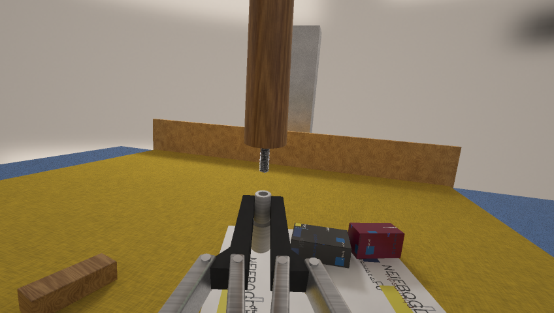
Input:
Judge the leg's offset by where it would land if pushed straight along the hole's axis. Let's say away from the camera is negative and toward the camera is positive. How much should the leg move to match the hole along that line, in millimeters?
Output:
-3.1 mm

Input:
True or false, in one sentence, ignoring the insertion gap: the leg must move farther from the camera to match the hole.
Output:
True, it must move farther from the camera.
